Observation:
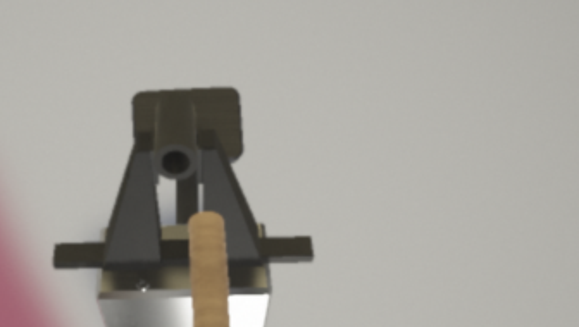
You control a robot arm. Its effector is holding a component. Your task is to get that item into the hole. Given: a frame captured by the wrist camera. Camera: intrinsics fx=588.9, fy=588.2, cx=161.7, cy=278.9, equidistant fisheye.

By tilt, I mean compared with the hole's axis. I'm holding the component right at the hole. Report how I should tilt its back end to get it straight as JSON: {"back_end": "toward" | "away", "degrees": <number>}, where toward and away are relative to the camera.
{"back_end": "toward", "degrees": 12}
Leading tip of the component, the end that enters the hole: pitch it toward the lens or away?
Away
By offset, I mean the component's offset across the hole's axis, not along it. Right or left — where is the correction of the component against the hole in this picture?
Left
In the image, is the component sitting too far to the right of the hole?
Yes
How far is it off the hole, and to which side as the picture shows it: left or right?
8 mm to the right
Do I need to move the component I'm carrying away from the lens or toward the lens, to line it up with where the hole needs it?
I need to move it away from the lens.
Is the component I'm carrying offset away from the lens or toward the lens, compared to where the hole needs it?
It's offset toward the lens.
